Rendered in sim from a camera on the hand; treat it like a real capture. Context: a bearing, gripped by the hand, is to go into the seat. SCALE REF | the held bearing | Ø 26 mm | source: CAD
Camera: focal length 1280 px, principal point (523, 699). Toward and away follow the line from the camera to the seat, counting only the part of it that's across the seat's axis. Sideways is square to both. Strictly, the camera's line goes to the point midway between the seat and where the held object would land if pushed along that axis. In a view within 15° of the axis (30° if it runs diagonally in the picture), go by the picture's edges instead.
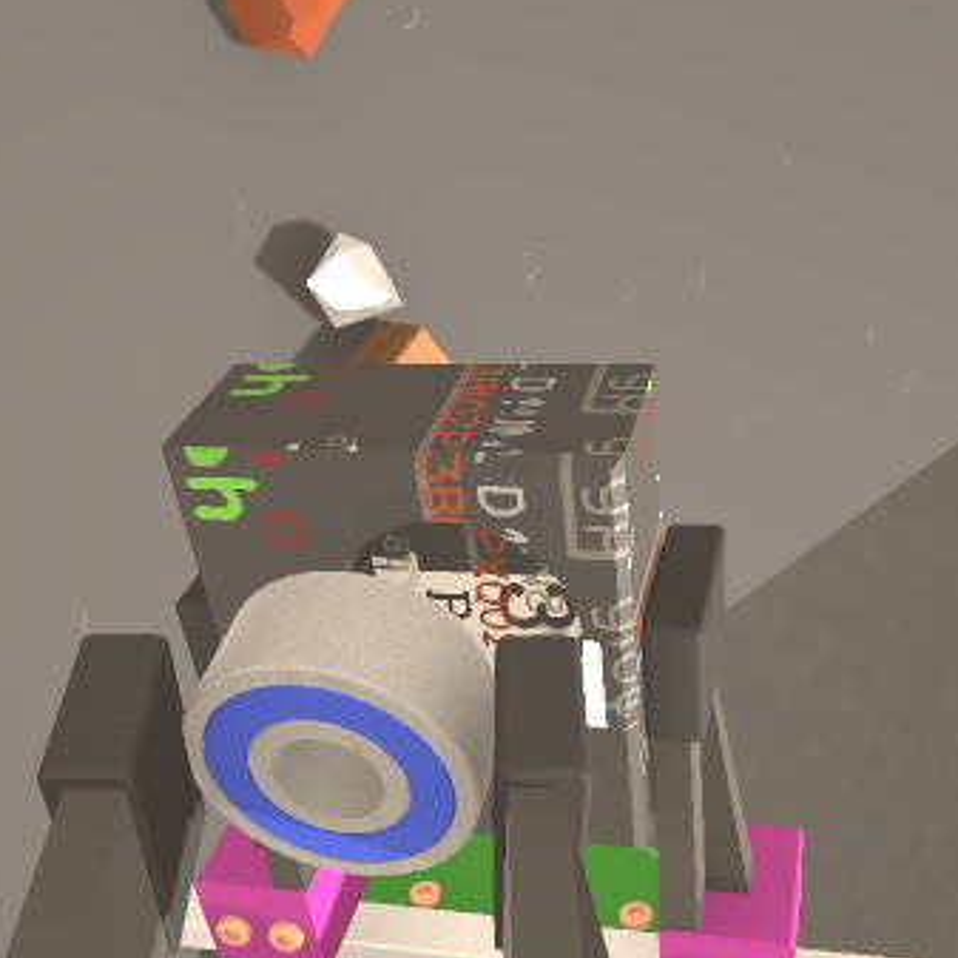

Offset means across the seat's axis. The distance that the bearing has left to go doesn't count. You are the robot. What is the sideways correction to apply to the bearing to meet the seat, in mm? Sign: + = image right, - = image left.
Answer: +5.7 mm
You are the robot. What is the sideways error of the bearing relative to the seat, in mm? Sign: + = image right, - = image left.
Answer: -5.7 mm
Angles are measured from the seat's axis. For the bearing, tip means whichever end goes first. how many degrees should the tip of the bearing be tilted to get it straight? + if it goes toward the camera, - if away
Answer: -4°
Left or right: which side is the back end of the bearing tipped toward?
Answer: Right
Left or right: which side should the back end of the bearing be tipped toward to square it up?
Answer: Left
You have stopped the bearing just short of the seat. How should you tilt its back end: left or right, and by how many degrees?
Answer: Left, 3°
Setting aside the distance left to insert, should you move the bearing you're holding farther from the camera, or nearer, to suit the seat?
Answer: Farther
